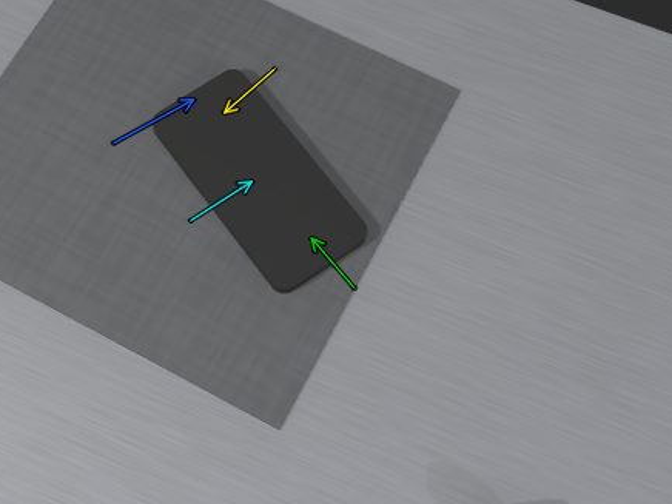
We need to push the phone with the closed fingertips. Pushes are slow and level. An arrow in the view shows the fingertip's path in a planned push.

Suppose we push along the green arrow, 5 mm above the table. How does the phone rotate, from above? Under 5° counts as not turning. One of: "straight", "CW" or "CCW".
straight
